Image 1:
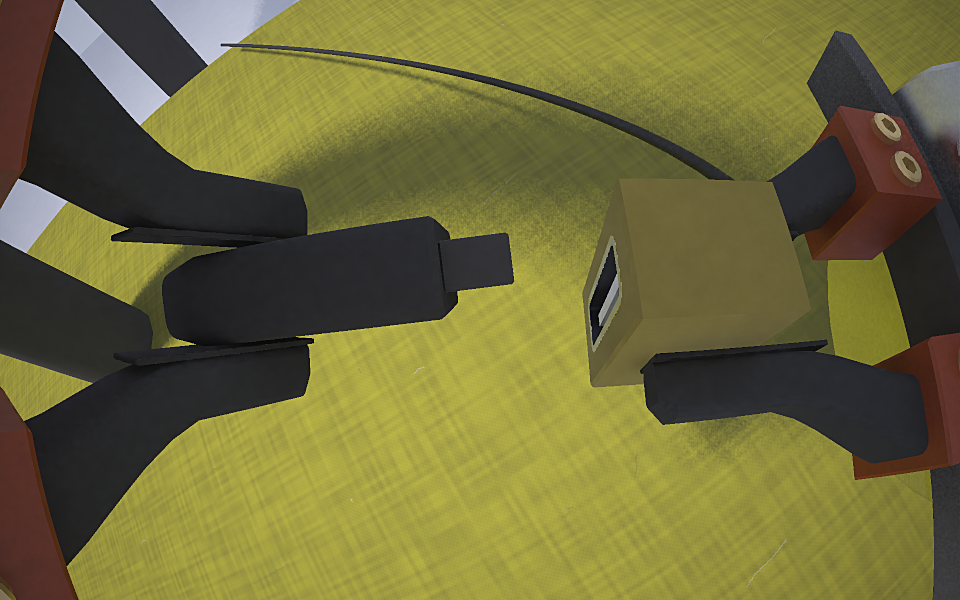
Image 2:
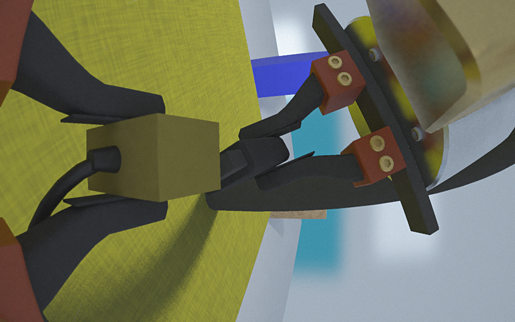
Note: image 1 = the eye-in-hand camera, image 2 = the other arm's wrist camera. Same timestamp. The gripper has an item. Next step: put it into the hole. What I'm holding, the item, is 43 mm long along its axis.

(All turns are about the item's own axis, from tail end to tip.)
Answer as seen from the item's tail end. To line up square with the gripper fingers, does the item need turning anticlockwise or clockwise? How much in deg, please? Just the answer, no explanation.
2.3° anticlockwise
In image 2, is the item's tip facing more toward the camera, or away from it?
Toward
